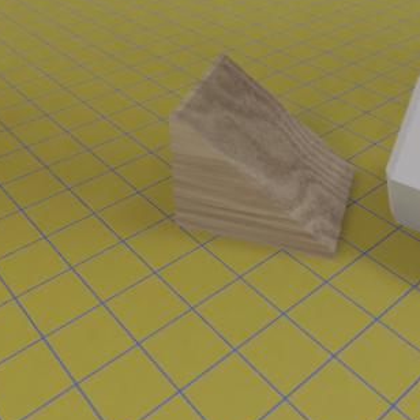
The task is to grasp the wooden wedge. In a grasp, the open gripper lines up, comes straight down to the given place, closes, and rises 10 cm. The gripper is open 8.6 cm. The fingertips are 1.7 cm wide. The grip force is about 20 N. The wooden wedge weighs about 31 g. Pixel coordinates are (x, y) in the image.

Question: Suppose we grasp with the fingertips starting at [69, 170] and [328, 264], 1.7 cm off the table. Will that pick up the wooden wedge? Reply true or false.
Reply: false
